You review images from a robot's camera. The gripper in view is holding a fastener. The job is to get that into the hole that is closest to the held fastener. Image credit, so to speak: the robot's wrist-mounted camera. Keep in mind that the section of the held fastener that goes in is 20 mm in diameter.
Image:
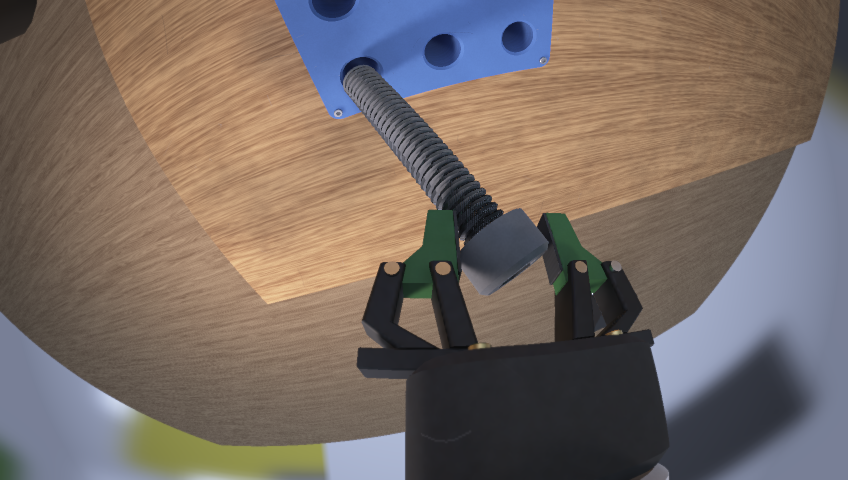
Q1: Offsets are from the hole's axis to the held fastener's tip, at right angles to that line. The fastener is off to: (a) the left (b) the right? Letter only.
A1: a

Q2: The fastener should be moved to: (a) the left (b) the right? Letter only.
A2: b

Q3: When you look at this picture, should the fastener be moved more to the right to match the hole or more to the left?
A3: right

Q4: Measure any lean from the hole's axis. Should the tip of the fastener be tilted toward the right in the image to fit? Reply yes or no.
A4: yes

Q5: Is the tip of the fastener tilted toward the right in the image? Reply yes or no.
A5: no

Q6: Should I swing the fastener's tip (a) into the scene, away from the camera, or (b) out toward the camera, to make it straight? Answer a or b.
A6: a

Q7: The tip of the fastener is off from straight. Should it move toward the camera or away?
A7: away

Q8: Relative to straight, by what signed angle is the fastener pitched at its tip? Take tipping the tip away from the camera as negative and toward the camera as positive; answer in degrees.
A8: +9°
